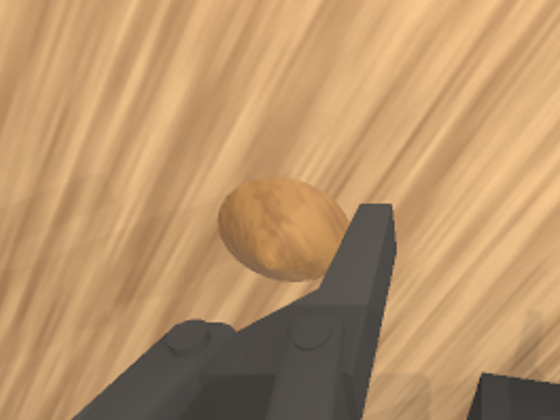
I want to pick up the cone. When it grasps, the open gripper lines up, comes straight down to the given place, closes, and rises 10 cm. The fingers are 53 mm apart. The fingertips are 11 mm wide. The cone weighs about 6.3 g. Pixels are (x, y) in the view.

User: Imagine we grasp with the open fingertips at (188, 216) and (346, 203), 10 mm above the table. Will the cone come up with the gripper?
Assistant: No.
